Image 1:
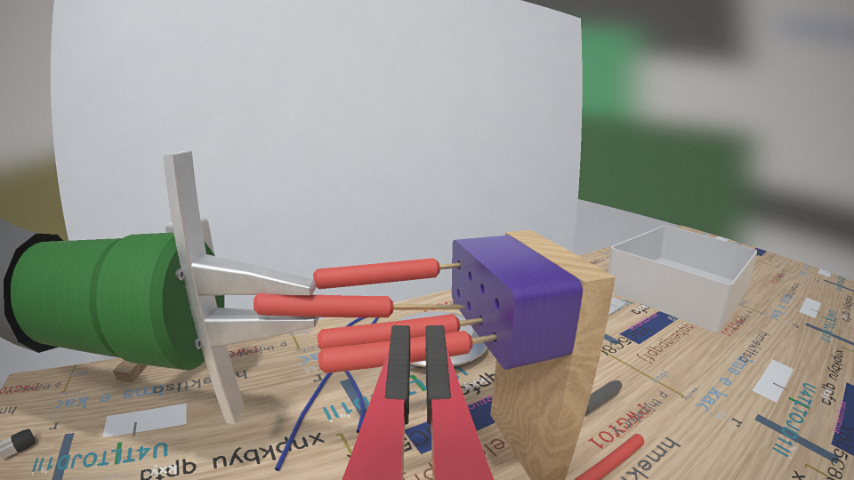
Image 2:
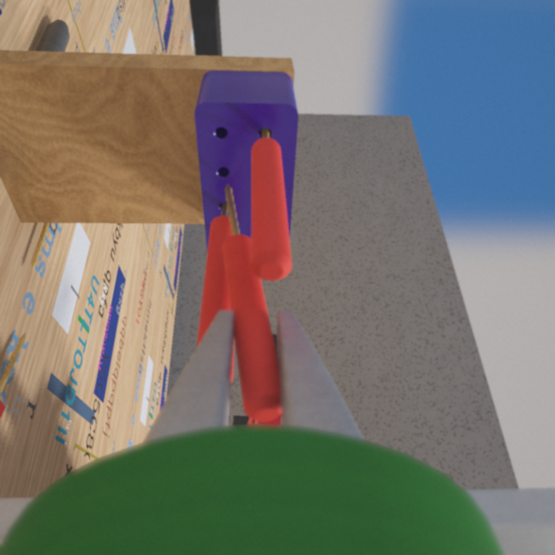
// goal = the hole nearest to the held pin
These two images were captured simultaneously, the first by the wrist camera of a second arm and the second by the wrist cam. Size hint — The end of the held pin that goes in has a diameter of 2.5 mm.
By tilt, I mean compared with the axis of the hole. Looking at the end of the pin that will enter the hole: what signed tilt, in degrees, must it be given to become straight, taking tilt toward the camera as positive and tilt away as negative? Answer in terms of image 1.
3°
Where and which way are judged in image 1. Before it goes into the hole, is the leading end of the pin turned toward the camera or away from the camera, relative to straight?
away
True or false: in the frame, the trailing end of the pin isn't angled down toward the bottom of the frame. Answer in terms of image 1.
True
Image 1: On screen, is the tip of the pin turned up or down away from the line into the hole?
down
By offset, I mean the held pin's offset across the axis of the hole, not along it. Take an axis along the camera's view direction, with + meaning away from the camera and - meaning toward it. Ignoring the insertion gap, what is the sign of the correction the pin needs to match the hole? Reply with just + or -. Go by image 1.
+
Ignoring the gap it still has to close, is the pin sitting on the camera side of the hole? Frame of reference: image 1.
Yes
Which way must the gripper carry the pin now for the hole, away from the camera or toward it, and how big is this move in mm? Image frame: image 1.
Away from the camera, 3 mm.
